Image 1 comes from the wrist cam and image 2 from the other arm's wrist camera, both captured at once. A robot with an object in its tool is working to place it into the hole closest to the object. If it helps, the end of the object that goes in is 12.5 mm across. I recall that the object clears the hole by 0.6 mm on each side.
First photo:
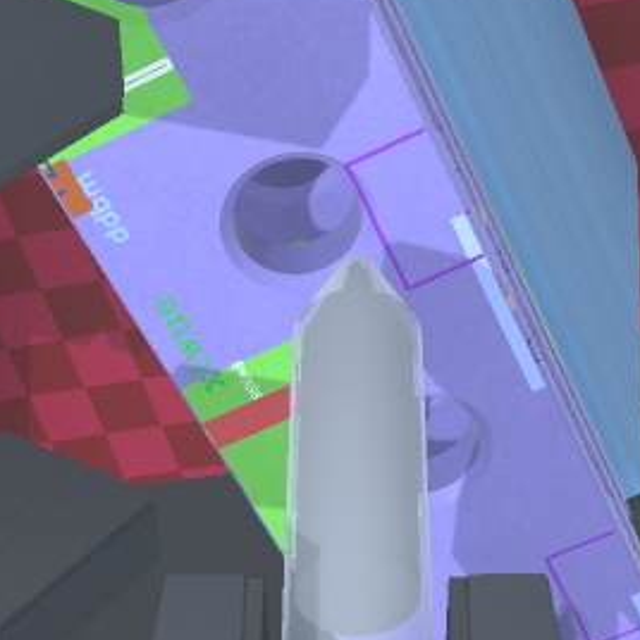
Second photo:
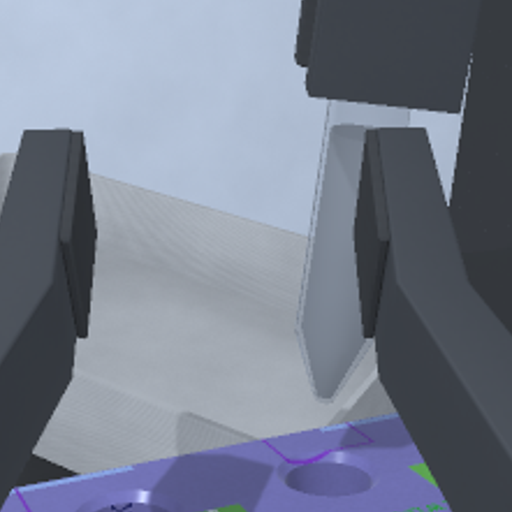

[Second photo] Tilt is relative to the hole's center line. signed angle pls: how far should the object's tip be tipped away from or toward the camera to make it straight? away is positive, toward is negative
-5°

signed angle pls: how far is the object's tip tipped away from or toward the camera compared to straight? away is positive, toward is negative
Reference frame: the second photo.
+5°

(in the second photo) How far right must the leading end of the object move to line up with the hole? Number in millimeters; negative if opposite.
0.8

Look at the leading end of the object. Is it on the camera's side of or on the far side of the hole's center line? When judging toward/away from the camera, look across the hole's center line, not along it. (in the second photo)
far side
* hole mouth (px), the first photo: (298, 223)
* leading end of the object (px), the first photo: (357, 267)
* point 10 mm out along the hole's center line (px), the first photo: (306, 272)
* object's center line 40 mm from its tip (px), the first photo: (357, 555)
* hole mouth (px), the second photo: (328, 472)
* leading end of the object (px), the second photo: (323, 399)
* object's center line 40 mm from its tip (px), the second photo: (360, 162)
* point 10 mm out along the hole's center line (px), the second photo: (328, 412)
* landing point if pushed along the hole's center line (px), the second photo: (323, 459)
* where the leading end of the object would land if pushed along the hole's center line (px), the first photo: (346, 218)

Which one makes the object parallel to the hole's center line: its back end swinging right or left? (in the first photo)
right

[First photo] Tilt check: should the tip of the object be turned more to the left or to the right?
left
